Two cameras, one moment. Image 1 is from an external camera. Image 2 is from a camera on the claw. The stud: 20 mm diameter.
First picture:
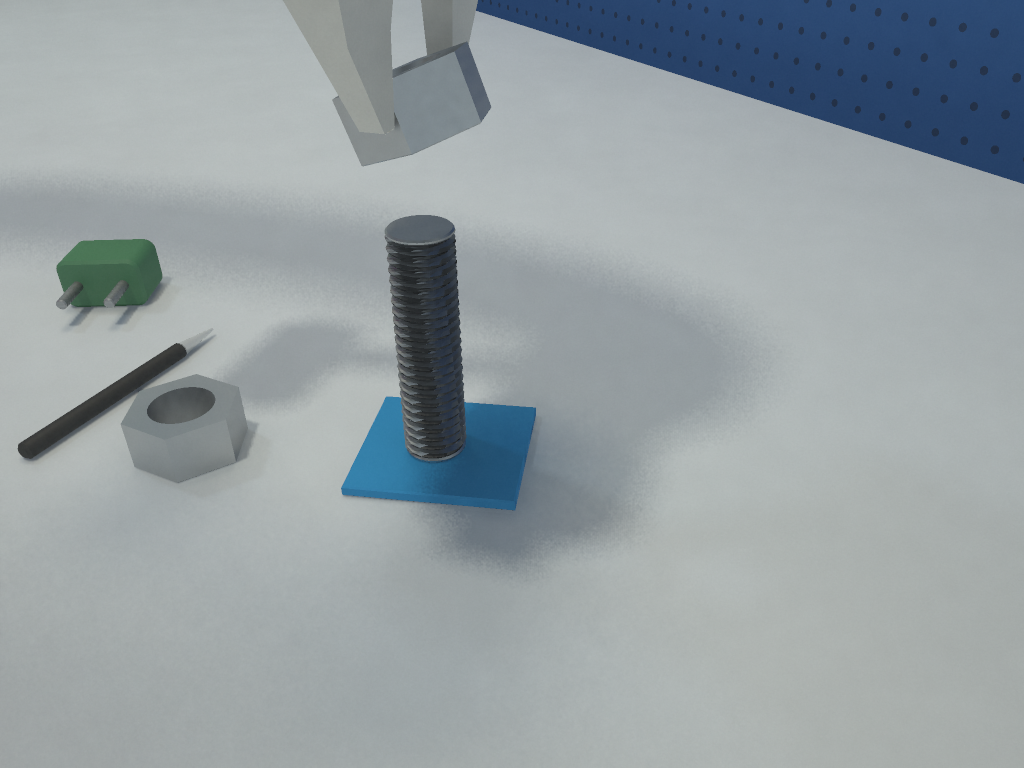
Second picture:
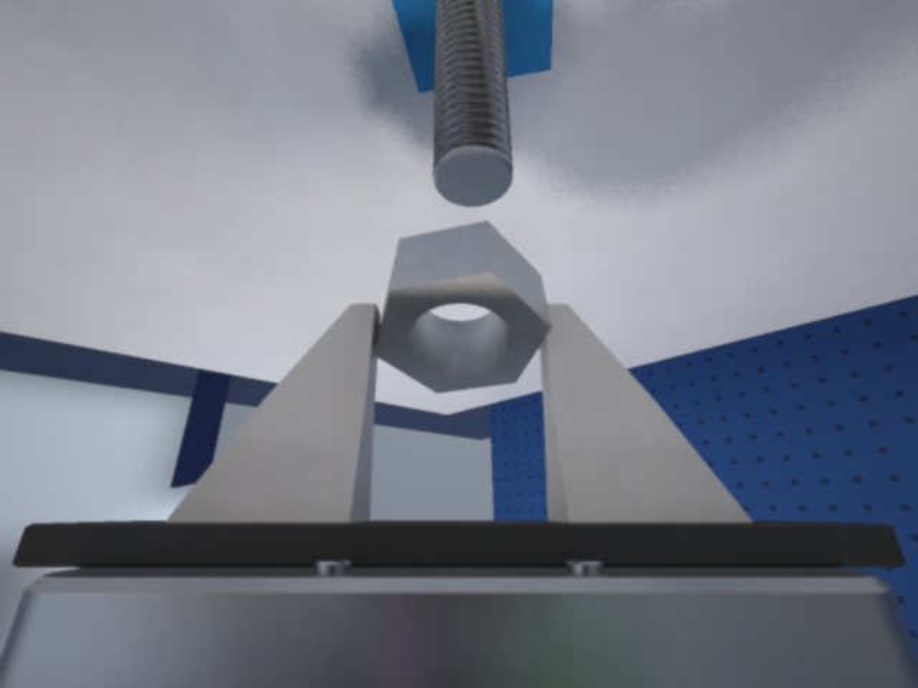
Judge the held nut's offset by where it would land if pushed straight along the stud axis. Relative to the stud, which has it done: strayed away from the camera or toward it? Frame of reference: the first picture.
toward
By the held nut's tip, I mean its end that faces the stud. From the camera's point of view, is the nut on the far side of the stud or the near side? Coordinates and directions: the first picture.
The near side
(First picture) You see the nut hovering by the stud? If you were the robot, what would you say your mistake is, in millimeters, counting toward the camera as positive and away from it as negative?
+5.4 mm
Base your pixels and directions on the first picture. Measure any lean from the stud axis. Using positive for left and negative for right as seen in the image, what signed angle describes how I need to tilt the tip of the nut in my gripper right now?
18.9°
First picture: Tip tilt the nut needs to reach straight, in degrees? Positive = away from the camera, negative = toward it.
+8.6°
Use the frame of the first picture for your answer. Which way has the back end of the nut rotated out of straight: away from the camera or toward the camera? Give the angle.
Away from the camera, 8.6°
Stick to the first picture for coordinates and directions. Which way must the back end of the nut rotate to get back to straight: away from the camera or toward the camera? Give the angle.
Toward the camera, 8.6°
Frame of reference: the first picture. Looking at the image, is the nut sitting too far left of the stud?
No
